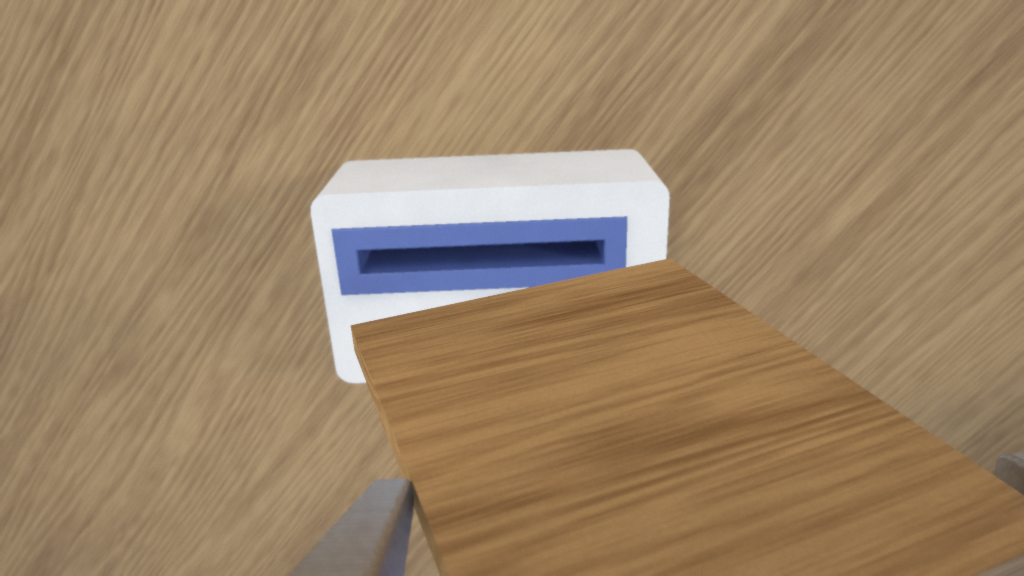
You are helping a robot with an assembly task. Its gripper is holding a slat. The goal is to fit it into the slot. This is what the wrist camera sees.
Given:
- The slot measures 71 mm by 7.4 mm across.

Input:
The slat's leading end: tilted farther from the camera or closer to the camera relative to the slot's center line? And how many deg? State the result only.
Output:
closer, 2°

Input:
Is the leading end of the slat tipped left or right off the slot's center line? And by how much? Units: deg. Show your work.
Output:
Leading end at x=522, y=301
50 mm back along its center line: x=654, y=447
If it were straight, that would be at x=534, y=453
The difference has a component of 123.5 px right
At about 7.03 px/mm, that's 123.5 / 7.03 = 17.6 mm
Its rear end leans asin(17.6 / 50) = 21° that way, so its leading end points left
Answer: left, 21°

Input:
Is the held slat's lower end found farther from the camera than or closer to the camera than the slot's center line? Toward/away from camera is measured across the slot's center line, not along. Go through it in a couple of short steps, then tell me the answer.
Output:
Leading end at x=522, y=301, slot at x=481, y=257
Gap along the axis ≈ 60.1 mm
Pushed straight in, it lands at x=515, y=210
Its miss has a component of 47.3 px closer to the camera
Scale that way ≈ 3.31 px/mm
Offset = 47.3 / 3.31 = 14.3 mm
Answer: closer

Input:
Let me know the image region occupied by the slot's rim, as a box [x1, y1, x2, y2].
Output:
[356, 240, 604, 274]

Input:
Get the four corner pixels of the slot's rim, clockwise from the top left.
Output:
x=356, y=250, x=604, y=240, x=604, y=264, x=360, y=274

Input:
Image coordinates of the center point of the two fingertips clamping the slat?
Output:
x=703, y=480

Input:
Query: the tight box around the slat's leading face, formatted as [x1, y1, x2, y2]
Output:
[350, 257, 669, 350]

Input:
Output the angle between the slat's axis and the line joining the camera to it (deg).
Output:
35°

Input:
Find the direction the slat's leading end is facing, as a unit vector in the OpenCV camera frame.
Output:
[-0.37, -0.41, 0.83]

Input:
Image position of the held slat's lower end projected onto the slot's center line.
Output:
x=476, y=362
